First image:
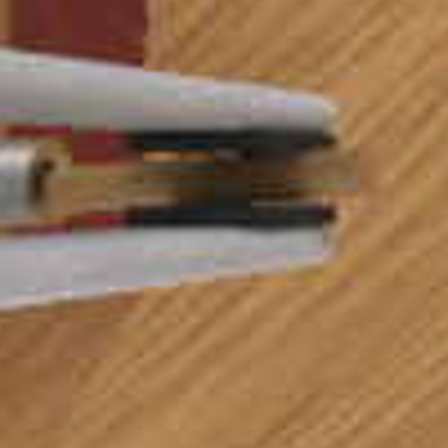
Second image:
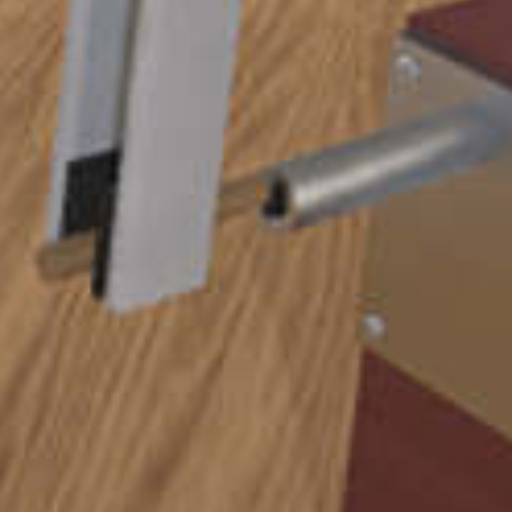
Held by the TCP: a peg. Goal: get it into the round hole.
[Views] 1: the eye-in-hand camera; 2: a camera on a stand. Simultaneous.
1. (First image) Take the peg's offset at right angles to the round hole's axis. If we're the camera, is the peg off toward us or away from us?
toward us
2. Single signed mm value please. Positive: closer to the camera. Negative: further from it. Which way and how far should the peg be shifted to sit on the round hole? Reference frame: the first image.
-2.8
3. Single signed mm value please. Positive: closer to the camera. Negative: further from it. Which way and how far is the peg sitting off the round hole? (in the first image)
2.8
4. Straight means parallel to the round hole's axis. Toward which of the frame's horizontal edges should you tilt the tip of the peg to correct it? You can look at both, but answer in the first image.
Toward the top edge
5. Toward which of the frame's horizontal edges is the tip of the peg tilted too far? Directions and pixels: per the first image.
Toward the bottom edge
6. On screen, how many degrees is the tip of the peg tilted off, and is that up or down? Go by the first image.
3°, down
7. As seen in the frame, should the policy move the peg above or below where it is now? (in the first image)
Above
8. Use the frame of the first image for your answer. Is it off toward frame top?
No
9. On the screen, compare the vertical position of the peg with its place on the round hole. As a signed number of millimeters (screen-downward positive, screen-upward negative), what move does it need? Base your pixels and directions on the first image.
-1.1 mm
